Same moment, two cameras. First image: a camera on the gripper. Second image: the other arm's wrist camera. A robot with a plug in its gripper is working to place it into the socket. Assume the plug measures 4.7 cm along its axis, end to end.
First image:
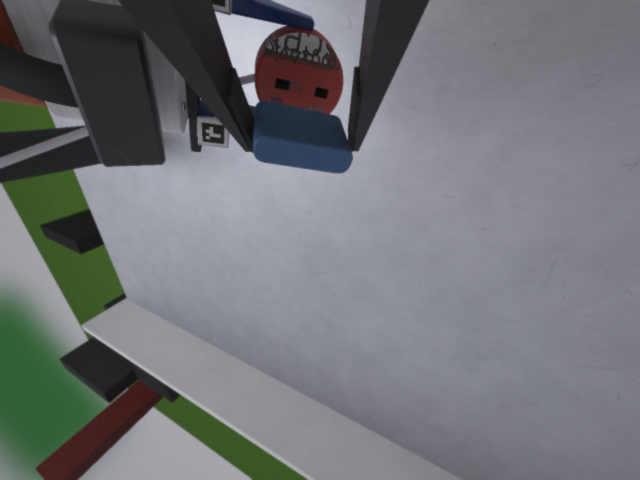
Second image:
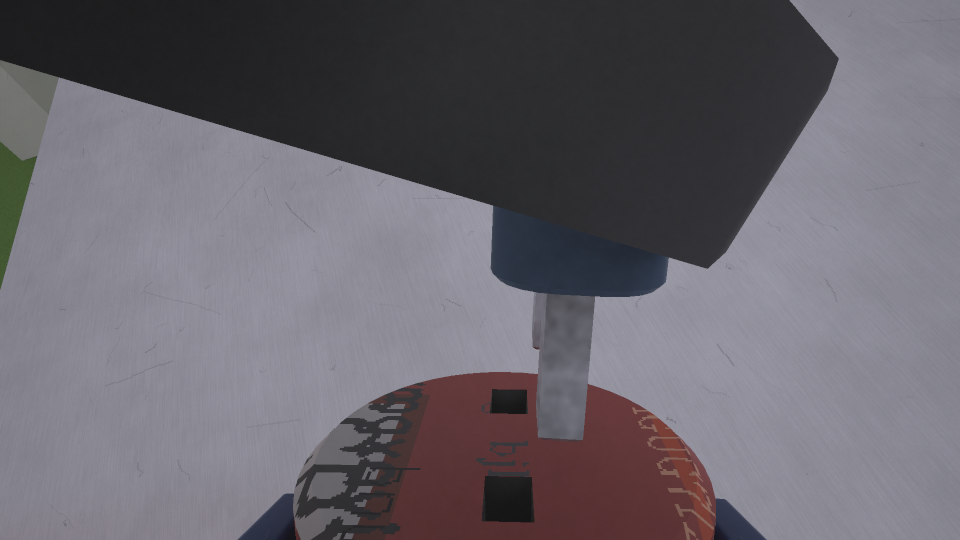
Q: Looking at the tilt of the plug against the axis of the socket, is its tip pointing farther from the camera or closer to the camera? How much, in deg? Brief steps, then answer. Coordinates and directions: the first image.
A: If it were straight, the plug would be seen about 25° from end-on
It's seen about 27° from end-on
Its tail end leans 27 - 25 = 2° farther from the camera, so its tip points closer to the camera
So: 2° closer

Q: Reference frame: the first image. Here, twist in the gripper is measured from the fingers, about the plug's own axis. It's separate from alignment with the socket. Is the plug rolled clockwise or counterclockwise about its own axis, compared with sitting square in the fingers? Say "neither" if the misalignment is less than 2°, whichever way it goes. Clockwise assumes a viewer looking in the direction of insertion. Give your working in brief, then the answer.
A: Across its tip, its midline runs from (269, 98) to (321, 110)
Square in the fingers, that would run from (269, 106) to (322, 102)
So it's rolled about 17° clockwise
So: clockwise

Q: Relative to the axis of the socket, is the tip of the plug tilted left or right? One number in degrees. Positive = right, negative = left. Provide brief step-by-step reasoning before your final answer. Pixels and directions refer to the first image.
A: Tip at (296, 104)
30 mm back along its center line: (301, 135)
If it were straight, that would be at (302, 133)
The difference has a component of 0.9 px left
At about 2.13 px/mm, that's 0.9 / 2.13 = 0.4 mm
Its tail end leans asin(0.4 / 30) = 1° that way, so its tip points right
So: 1

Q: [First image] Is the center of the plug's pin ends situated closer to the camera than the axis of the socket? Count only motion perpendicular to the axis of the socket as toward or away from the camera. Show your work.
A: The first image: tip at (296, 104), socket at (302, 88)
The second image: tip at (551, 377), socket at (508, 441)
Let g be the gap along the axis, d the offset away from the first image's camera, and s the offset to the right in the first image
s ≈ -5.1 mm
In the first image it looks 6.5 mm out along the axis: 0.38 g + 0.92 d + 0.03 s = 6.5
In the second image it looks 7.1 mm out along the axis: 0.86 g + 0.21 d + 0.47 s = 7.1
Solving: g = 10.3 mm, d = 3.0 mm
So: no

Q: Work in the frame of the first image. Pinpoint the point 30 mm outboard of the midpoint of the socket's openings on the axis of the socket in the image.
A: (308, 114)

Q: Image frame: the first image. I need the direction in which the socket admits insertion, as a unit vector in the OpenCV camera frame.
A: [-0.15, -0.75, 0.65]

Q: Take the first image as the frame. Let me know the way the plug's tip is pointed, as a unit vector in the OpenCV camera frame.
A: [-0.14, -0.77, 0.62]

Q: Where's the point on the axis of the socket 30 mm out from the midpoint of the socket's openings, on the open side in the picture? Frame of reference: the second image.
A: (509, 201)

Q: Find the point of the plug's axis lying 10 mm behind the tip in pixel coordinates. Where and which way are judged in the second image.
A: (557, 293)

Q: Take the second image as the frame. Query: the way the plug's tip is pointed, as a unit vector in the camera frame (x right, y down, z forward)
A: [-0.04, 0.97, 0.24]

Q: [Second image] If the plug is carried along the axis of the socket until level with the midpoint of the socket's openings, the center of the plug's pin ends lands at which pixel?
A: (549, 457)

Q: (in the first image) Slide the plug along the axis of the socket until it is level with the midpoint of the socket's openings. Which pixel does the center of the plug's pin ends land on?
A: (294, 96)

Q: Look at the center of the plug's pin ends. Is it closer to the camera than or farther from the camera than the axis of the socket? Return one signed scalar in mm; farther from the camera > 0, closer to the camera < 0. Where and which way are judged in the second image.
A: -3.2
